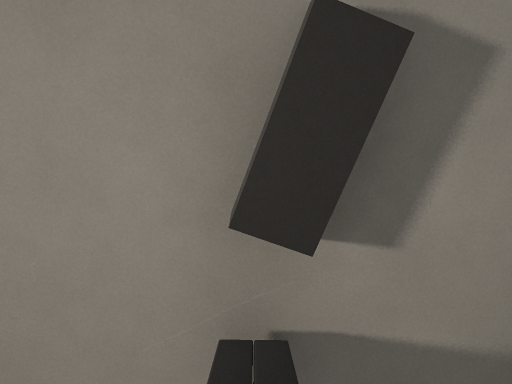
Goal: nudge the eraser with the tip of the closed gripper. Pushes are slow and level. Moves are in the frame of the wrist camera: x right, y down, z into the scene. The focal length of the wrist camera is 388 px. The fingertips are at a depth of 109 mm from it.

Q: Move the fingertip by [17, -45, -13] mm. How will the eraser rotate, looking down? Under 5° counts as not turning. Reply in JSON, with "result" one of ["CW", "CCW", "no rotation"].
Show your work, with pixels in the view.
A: The push goes from [253, 373] to [322, 216].
In the view, it goes mostly up.
The center of mass is at [311, 133].
The push's line passes right of the center of mass.
Pushing up, right of the center of mass, turns it counterclockwise.
Answer: {"result": "CCW"}
